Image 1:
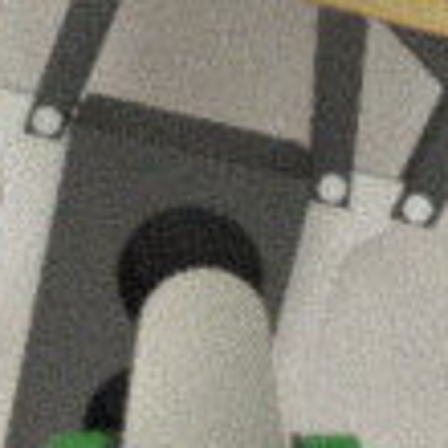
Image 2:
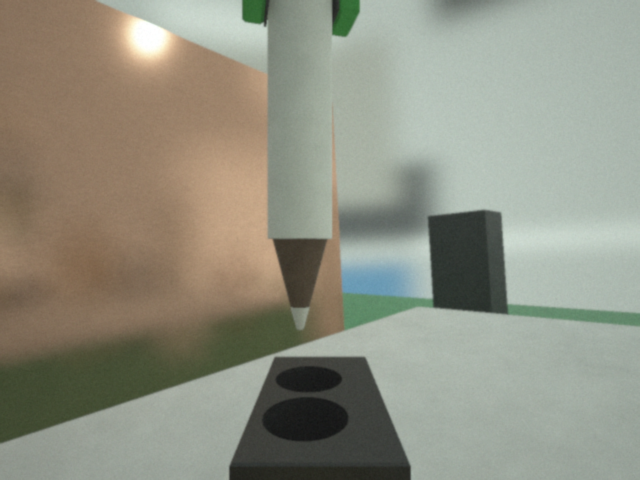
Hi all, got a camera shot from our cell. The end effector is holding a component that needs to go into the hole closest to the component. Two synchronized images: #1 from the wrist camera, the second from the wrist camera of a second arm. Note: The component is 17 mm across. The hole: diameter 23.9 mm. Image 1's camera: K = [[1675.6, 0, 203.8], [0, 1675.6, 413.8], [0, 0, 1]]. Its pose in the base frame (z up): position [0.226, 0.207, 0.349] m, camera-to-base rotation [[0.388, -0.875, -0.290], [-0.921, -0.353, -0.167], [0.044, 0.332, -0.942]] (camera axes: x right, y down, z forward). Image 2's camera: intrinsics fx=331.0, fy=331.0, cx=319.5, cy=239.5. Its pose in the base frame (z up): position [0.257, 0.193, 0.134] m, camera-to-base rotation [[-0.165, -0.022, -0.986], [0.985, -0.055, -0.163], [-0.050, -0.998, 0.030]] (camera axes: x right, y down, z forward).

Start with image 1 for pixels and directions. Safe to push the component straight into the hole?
Not yet. Move the component 4.4 mm toward the bottom of the picture. Then slide it straight in.
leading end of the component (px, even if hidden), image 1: (204, 290)
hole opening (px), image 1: (190, 278)
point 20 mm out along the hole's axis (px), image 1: (188, 310)
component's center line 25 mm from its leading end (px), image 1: (204, 334)
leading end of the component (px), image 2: (300, 328)
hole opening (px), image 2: (305, 416)
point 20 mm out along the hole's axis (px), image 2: (305, 343)
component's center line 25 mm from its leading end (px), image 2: (300, 234)
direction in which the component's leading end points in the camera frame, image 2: [0.00, 1.00, -0.01]
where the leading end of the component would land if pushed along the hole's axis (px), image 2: (300, 425)
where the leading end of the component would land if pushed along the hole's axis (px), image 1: (204, 251)
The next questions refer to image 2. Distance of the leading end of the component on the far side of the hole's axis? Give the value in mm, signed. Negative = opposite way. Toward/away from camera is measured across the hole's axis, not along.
-4.7
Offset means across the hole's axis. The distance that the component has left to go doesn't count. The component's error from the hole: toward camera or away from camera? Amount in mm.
Toward camera, 4.7 mm.
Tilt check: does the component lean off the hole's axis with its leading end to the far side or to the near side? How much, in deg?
1° to the far side
